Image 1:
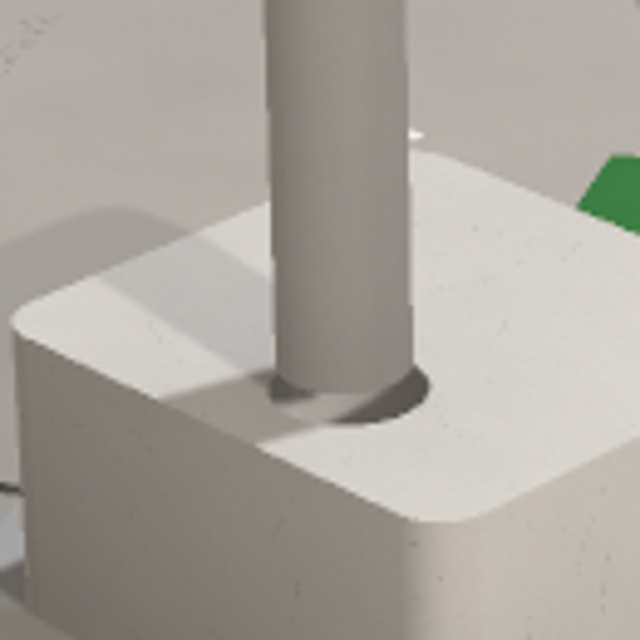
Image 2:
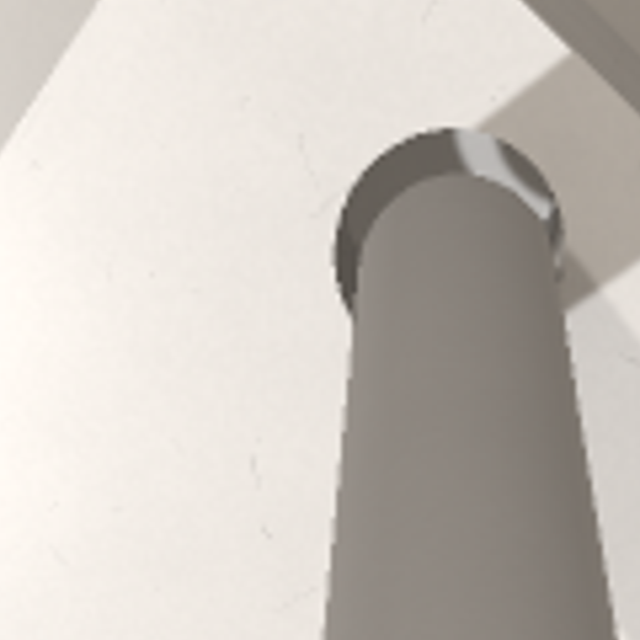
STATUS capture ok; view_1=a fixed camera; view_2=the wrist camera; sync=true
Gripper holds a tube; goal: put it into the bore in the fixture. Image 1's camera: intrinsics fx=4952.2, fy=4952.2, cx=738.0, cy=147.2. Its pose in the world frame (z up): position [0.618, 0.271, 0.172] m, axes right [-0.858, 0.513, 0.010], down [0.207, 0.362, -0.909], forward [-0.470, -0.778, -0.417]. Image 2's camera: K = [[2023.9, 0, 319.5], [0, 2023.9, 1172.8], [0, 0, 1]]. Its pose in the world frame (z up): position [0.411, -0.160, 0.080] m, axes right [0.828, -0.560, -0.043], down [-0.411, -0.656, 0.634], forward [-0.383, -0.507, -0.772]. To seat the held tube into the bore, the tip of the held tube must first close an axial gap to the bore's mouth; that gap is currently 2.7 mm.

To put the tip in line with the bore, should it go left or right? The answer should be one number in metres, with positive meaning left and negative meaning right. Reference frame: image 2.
0.0005

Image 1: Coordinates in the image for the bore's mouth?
(348, 388)

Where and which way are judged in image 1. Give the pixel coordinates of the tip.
(344, 363)

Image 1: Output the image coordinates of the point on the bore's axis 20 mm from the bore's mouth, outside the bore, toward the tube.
(345, 236)

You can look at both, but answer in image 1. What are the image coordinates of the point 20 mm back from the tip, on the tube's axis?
(340, 211)

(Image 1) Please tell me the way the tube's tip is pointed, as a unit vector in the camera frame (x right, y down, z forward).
[-0.01, 0.91, 0.42]

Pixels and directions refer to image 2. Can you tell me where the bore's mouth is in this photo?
(449, 255)

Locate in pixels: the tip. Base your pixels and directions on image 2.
(456, 280)

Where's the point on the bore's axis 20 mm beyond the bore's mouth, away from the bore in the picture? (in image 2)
(451, 329)

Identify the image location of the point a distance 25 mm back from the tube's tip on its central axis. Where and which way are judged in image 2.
(459, 380)

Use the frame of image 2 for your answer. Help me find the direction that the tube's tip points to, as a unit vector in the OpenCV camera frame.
[0.04, -0.63, 0.77]

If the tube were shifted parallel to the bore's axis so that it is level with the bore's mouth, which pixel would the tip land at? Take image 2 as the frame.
(456, 271)

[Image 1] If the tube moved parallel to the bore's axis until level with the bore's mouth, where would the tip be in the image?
(345, 383)

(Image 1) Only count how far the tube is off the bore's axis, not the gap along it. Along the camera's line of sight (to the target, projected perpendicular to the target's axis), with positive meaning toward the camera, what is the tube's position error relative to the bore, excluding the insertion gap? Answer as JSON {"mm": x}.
{"mm": -1.3}

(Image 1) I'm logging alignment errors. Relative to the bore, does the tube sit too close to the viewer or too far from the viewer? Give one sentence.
It sits too far from the viewer.

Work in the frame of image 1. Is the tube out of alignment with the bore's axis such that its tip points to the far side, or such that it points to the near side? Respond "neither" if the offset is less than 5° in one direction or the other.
neither
